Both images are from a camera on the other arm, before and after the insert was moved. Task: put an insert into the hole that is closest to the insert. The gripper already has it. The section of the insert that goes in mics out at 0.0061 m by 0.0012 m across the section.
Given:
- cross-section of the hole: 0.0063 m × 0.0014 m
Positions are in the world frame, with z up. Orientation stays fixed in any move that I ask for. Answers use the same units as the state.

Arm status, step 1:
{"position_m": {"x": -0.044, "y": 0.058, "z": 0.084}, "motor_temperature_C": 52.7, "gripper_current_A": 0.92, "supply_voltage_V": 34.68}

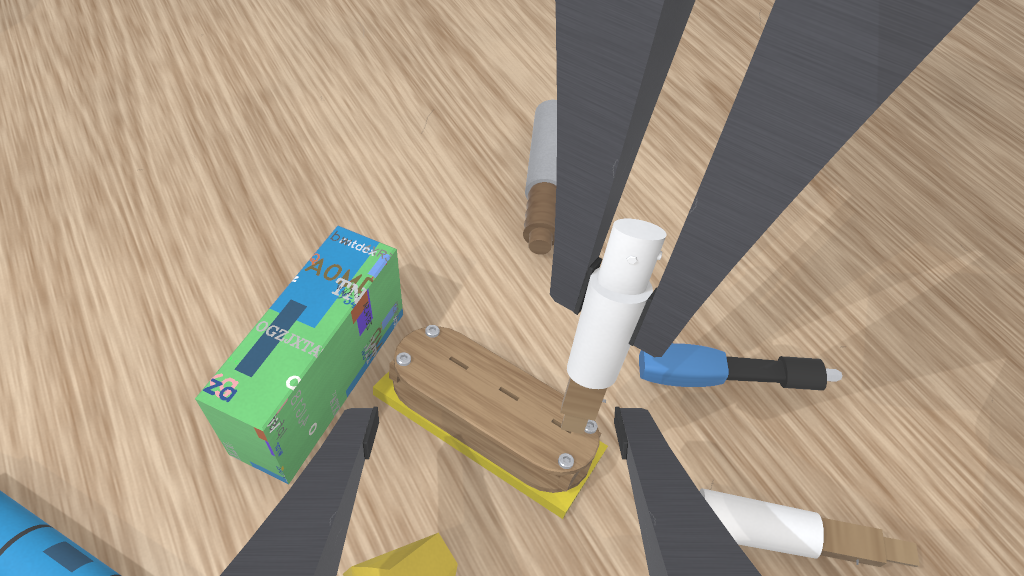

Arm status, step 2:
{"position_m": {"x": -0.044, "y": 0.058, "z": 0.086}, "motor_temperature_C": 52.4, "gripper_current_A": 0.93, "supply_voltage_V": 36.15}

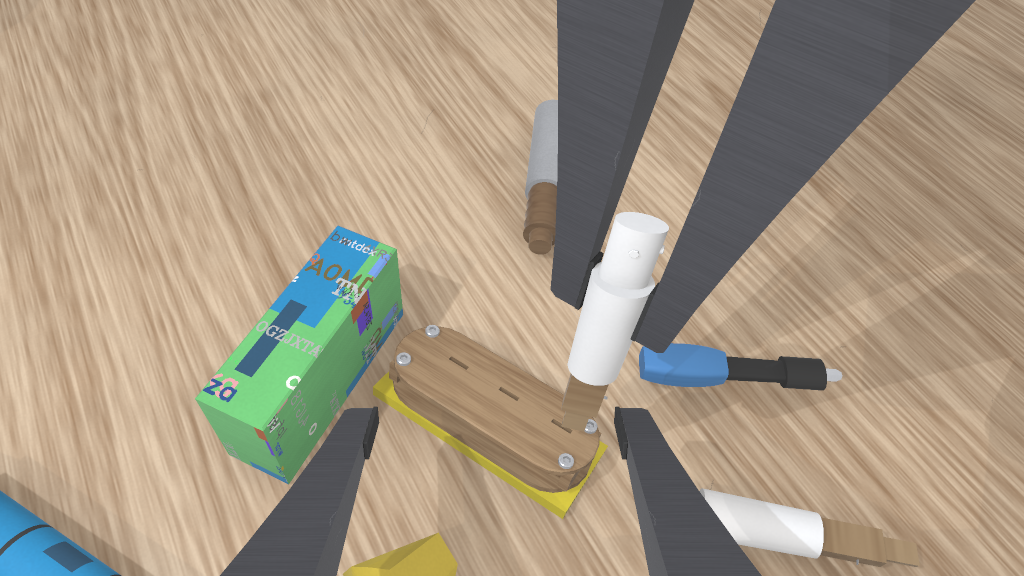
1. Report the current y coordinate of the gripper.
0.058
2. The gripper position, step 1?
{"x": -0.044, "y": 0.058, "z": 0.084}
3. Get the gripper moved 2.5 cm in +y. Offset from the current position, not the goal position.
{"x": 0.000, "y": 0.025, "z": 0.000}
